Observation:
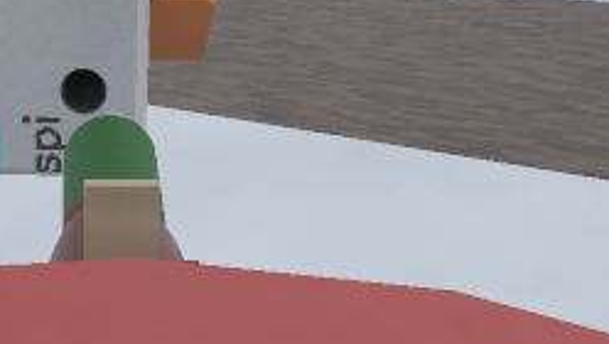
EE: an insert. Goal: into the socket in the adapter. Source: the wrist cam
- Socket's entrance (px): [83, 91]
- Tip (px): [108, 130]
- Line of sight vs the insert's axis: 19.6°
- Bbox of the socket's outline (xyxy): [62, 70, 104, 112]
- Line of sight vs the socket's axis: 19.3°

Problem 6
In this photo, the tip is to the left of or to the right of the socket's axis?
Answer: Right

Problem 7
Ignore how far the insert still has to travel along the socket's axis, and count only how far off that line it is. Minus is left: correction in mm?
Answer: -3.4 mm

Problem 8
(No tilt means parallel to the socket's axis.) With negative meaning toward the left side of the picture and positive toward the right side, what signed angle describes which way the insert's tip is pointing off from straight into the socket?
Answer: -2.0°

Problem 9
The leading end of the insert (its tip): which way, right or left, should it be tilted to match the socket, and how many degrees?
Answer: Right, 2.0°
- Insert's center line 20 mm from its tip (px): [111, 193]
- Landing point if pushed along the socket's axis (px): [109, 93]
